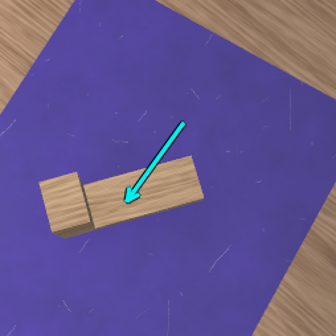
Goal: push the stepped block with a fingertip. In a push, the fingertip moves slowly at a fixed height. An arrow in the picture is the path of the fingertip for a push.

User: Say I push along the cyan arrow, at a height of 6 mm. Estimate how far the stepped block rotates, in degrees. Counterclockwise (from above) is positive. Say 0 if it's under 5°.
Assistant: -35
